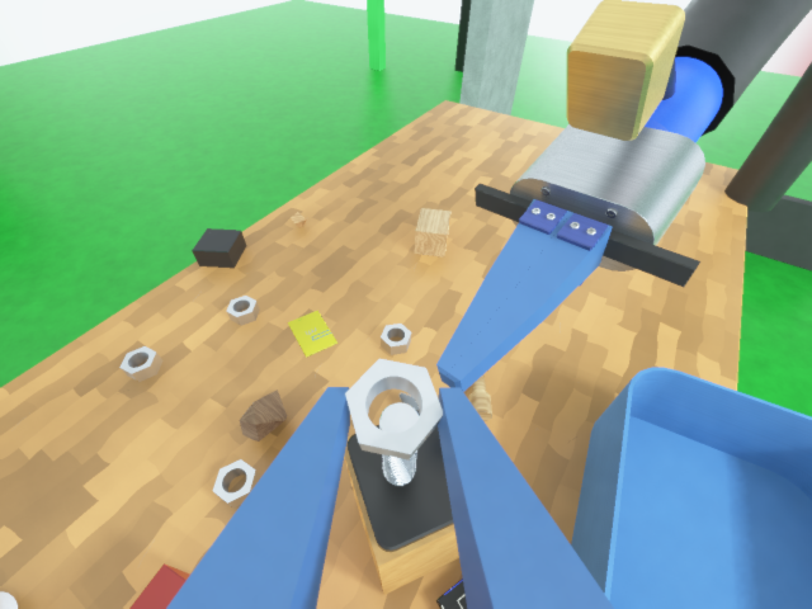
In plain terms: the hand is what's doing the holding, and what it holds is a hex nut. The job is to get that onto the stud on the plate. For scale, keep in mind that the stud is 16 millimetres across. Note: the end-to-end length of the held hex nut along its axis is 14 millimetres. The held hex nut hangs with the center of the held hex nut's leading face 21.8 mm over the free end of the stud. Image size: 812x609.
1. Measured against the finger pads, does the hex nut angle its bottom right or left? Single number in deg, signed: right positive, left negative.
0

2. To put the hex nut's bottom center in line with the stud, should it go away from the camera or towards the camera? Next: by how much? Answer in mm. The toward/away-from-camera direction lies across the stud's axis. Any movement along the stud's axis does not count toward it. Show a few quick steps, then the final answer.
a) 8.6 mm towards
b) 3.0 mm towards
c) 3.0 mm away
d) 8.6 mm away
Bottom at (393, 414), stud at (399, 420)
Gap along the axis ≈ 21.8 mm
Pushed straight on, it lands at (394, 442)
Its miss has a component of 22.0 px towards the camera
Scale that way ≈ 2.55 px/mm
Offset = 22.0 / 2.55 = 8.6 mm
Answer: d

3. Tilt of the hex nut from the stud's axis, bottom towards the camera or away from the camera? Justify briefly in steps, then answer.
If it were straight, the hex nut would be seen about 27° from end-on
It's seen about 13° from end-on
Its tail end leans 27 - 13 = 14° towards the camera, so its bottom points away from the camera
Answer: Away
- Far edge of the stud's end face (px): (399, 403)
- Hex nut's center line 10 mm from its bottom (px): (394, 406)
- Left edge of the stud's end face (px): (380, 420)
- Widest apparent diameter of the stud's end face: 38 px
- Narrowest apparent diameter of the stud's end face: 35 px
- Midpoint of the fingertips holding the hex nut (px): (394, 404)
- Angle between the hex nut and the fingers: 46°
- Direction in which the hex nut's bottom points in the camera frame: [-0.02, 0.47, 0.88]
